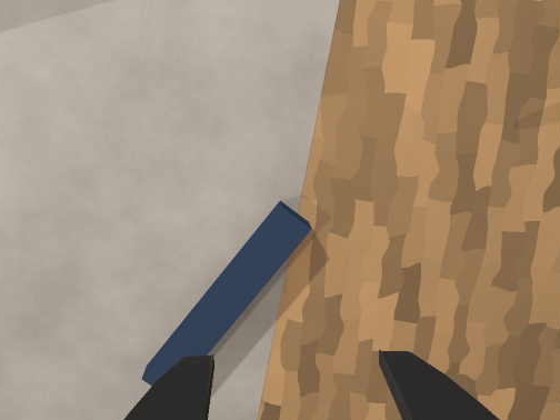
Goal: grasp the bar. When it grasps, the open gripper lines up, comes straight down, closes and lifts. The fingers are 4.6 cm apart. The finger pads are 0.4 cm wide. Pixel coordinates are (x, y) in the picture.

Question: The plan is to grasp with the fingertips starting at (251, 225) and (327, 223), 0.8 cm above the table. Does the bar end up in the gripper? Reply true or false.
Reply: false
